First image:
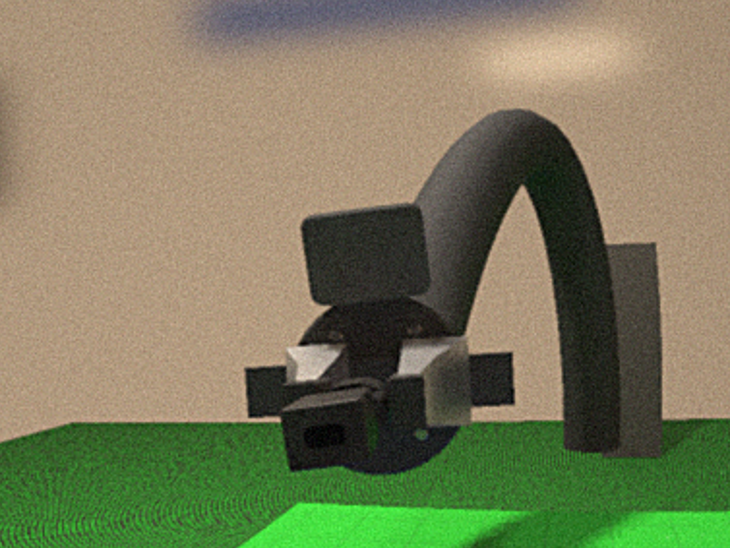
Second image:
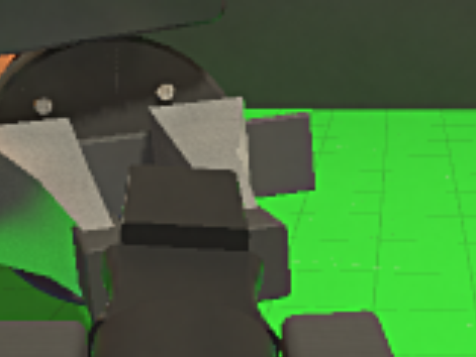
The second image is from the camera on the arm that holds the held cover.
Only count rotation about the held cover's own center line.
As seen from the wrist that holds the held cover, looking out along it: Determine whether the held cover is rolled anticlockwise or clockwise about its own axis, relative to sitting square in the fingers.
Clockwise

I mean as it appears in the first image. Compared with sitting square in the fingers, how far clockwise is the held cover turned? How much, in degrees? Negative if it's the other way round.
-5

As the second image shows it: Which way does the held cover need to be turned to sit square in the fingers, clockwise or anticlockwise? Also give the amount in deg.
5° anticlockwise

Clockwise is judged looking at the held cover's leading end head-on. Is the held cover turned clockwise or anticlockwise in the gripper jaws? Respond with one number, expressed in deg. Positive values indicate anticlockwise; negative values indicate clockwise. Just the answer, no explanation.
+5

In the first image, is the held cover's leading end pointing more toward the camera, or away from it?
Toward
